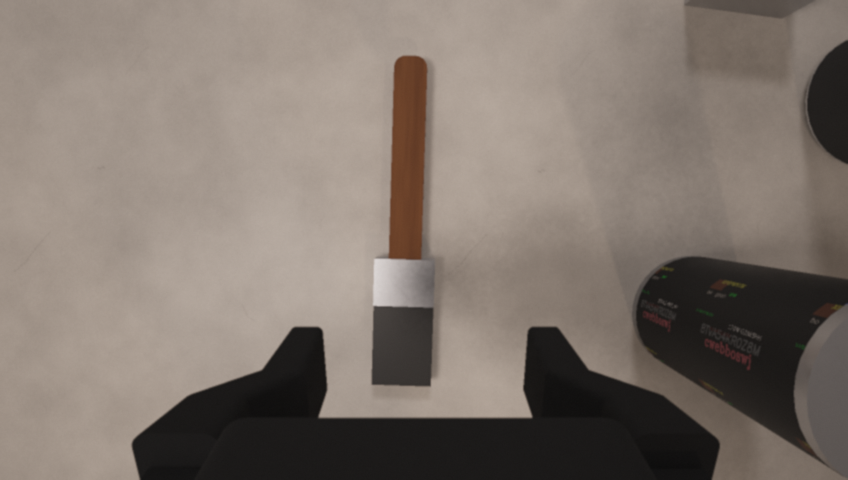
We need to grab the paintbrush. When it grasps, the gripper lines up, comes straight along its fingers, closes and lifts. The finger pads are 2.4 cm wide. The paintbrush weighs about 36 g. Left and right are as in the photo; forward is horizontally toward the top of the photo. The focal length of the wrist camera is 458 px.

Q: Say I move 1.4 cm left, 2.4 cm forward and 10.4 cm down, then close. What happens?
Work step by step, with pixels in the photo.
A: Open fingertips: [340, 253] and [455, 253]
Their height above the table: 2.2 cm
Way in: clear.
Between the pads: nothing. They close 0.6 cm short of it.
Answer: The fingers miss it, and close on air.
